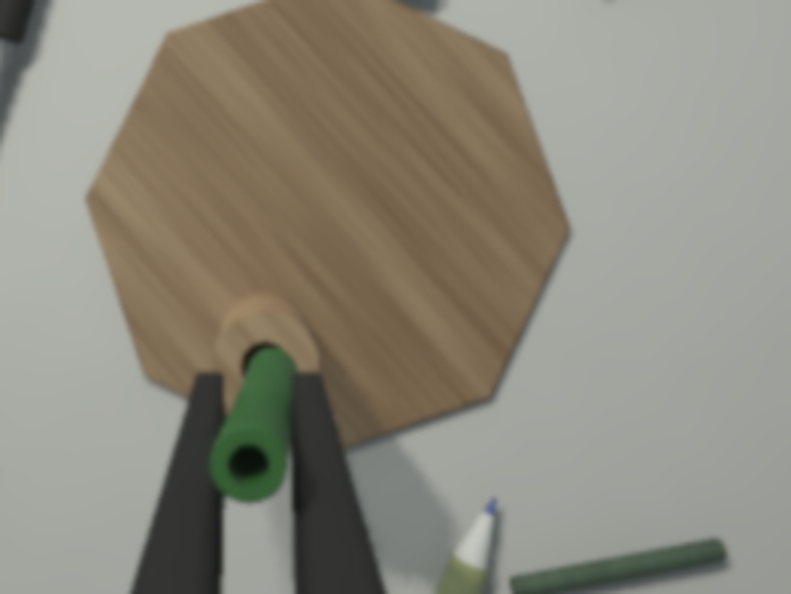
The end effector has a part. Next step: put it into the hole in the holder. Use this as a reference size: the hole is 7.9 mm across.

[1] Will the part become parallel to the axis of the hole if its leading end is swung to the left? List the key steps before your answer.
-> Leading end at (273, 372)
50 mm back along its center line: (255, 438)
If it were straight, that would be at (279, 435)
The difference has a component of 23.7 px to the left
At about 9.23 px/mm, that's 23.7 / 9.23 = 2.6 mm
Its rear end leans asin(2.6 / 50) = 3° that way, so its leading end points to the right
Answer: yes
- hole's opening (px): (265, 366)
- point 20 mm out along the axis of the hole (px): (265, 385)
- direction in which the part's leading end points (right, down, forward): [0.05, 0.06, 1.00]
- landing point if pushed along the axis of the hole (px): (272, 367)
